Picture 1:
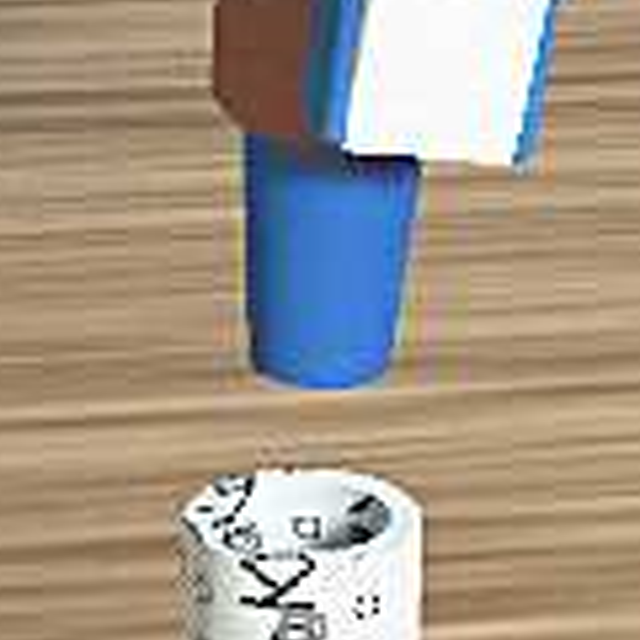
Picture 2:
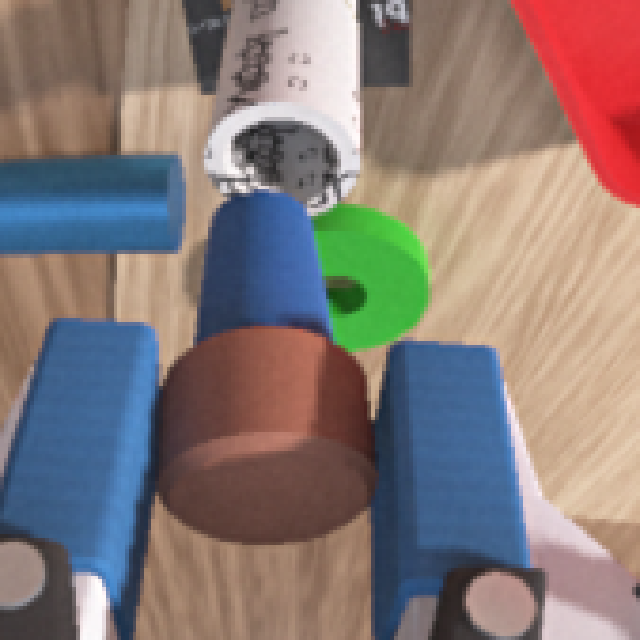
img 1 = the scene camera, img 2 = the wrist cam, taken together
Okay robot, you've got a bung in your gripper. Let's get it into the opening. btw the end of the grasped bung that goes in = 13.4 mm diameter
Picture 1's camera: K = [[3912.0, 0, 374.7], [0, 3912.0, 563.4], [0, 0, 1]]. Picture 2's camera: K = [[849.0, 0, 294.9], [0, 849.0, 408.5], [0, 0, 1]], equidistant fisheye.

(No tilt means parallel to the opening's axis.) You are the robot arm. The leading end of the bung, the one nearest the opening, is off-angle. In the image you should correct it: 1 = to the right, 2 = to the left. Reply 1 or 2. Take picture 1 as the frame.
1
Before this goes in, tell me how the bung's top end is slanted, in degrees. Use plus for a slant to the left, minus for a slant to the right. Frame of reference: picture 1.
-3°
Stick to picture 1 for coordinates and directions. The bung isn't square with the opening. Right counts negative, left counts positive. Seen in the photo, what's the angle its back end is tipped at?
-3°
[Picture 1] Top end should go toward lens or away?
away
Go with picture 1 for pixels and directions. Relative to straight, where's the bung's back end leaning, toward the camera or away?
It's leaning toward the camera.
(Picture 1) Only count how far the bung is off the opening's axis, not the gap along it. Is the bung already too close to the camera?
No
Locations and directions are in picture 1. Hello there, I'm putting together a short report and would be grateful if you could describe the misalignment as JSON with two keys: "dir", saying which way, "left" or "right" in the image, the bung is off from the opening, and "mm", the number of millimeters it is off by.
{"dir": "right", "mm": 1.1}
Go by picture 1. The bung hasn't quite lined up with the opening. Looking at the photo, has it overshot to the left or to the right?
It has overshot to the right.
